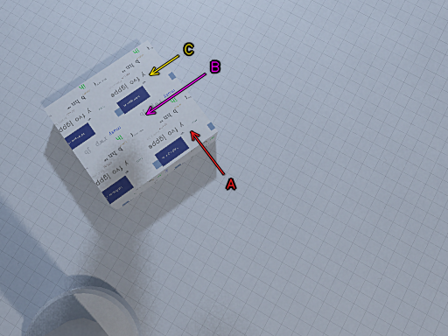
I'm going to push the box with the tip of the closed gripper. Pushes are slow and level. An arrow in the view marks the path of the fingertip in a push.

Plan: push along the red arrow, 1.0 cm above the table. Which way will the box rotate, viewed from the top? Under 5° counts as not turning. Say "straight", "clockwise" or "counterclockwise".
counterclockwise
